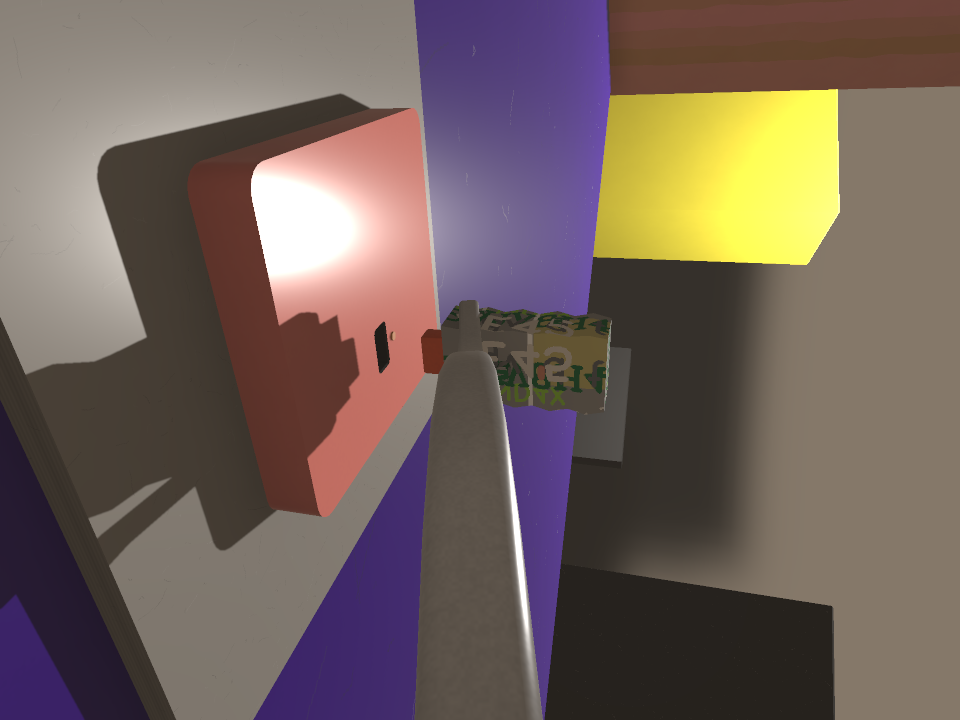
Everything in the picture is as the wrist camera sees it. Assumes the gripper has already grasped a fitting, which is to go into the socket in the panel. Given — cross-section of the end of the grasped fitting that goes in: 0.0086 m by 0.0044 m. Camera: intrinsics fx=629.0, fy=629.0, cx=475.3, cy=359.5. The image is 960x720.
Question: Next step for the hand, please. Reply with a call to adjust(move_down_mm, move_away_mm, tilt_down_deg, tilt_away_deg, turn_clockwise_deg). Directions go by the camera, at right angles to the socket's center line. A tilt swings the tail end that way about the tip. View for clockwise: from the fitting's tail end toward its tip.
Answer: adjust(0.0, 0.0, 0, 0, 0)

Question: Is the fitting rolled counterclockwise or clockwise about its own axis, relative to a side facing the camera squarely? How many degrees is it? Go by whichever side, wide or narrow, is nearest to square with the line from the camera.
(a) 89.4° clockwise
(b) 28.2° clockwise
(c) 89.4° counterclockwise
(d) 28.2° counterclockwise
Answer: d

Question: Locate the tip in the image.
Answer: (425, 350)

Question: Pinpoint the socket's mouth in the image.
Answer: (382, 347)

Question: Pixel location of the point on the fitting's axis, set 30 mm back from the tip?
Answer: (566, 361)

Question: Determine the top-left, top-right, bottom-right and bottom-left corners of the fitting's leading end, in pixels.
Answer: (427, 329), (430, 363), (424, 372), (420, 337)

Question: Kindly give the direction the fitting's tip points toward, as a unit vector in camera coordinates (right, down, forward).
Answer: [-0.97, -0.08, 0.25]

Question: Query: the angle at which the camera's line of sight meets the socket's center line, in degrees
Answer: 67.3°

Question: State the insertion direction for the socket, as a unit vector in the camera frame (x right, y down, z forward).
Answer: [-0.97, -0.08, 0.25]

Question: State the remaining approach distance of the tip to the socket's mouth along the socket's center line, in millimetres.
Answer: 9.9 mm
